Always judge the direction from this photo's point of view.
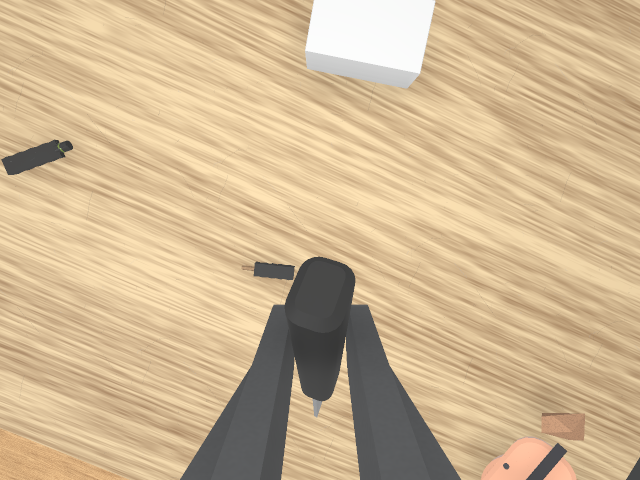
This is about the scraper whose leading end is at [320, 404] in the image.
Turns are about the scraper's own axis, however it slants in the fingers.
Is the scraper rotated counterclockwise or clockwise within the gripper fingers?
clockwise
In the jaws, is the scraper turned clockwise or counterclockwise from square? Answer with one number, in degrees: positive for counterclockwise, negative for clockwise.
-19
